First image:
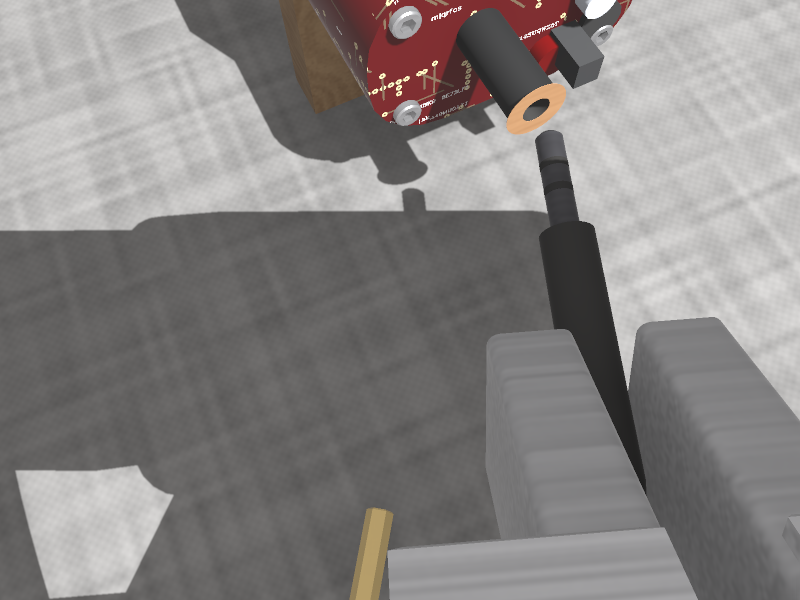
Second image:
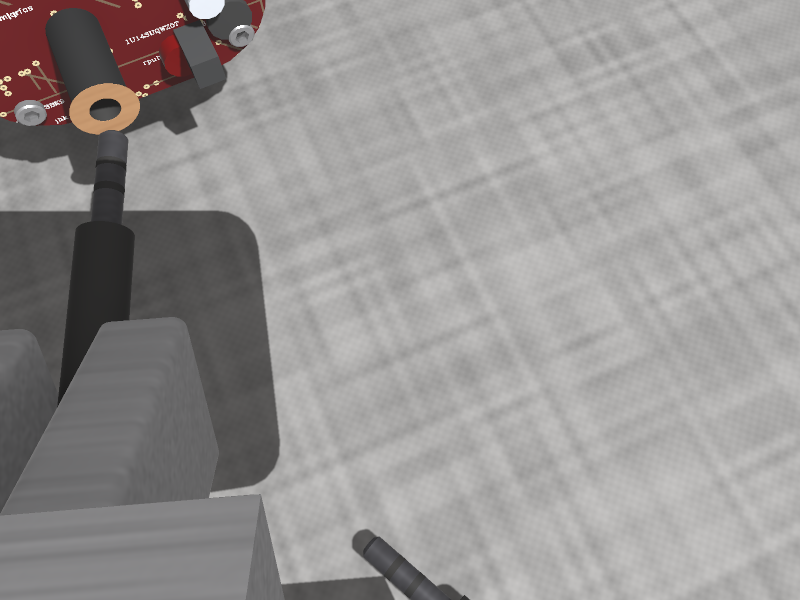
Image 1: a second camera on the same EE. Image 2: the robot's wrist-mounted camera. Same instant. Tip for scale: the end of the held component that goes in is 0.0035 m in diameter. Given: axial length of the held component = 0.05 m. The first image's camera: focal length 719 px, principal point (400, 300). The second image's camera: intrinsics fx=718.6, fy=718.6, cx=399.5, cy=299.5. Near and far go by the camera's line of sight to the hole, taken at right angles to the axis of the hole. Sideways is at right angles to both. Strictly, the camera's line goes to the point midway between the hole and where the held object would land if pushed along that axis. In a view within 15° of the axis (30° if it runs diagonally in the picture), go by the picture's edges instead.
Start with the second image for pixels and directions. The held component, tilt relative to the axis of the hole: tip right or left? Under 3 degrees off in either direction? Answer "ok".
Right
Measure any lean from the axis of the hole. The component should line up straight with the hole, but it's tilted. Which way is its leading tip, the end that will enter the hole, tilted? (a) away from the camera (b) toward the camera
b
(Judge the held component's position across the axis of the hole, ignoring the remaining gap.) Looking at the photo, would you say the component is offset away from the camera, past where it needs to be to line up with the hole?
Yes
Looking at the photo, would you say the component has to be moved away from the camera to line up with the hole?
No
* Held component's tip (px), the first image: (548, 135)
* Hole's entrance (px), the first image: (536, 109)
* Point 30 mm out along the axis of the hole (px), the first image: (673, 302)
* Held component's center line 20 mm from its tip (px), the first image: (575, 280)
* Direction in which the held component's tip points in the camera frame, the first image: [-0.08, -0.92, 0.38]
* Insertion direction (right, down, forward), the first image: [-0.44, -0.82, 0.38]
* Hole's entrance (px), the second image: (105, 109)
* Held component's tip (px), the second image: (113, 135)
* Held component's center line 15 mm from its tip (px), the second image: (104, 241)
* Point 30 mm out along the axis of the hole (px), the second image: (182, 302)
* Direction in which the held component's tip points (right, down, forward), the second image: [-0.08, -0.92, 0.38]
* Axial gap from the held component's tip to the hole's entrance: 3.7 mm
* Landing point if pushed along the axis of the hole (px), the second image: (105, 114)
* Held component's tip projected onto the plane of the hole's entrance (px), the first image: (533, 114)
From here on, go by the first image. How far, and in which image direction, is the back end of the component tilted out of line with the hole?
20° to the left
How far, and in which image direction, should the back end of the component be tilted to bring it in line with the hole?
20° to the right
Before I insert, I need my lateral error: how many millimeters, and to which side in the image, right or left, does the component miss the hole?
0.6 mm, left
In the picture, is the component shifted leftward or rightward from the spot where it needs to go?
It's shifted leftward.
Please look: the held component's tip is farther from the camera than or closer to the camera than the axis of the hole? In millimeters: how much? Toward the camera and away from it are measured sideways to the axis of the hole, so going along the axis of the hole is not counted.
0.5 mm farther
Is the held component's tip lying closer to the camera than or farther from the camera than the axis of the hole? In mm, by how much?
0.5 mm farther
